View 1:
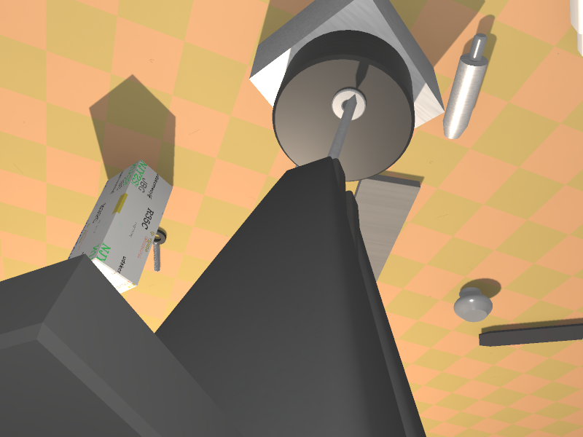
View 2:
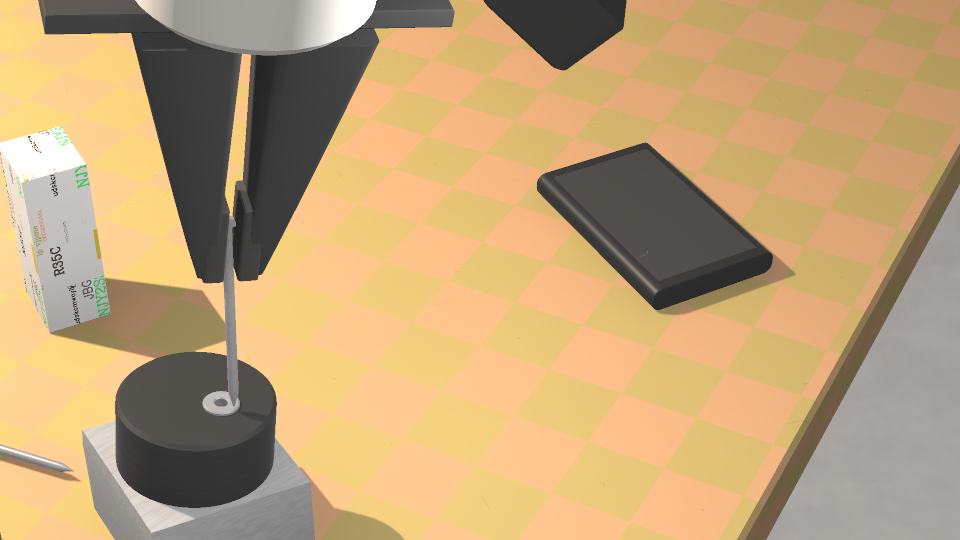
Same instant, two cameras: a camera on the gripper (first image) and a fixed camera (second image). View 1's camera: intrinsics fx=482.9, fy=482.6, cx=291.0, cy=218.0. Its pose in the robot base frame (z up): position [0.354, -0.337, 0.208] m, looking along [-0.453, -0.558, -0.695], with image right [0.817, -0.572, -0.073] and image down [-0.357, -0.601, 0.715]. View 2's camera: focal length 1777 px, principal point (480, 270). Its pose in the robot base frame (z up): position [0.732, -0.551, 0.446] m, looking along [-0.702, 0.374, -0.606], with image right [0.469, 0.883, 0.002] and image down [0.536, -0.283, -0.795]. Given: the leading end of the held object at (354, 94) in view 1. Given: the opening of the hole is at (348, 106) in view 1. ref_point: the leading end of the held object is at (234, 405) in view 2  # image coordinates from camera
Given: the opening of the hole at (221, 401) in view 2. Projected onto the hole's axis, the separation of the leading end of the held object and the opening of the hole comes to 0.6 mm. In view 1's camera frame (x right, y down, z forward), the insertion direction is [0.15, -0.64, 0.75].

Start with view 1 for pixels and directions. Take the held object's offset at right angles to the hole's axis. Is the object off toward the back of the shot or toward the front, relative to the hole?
Toward the front
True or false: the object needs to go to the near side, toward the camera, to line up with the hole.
False
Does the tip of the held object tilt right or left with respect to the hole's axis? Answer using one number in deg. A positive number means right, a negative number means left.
7
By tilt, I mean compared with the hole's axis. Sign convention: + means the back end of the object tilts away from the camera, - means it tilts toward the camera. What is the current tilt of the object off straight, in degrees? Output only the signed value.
+6
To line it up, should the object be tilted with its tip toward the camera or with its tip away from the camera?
Tilt it 6° with its tip away from the camera.
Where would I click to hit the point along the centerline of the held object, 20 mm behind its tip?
(343, 127)
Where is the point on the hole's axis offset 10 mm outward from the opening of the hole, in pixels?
(346, 119)
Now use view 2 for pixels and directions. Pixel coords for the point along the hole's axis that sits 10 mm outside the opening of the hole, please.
(222, 377)
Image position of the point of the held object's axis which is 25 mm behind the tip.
(231, 338)
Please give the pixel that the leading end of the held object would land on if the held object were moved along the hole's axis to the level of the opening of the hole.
(234, 407)
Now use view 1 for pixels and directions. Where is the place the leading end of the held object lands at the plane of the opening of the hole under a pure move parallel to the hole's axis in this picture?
(354, 94)
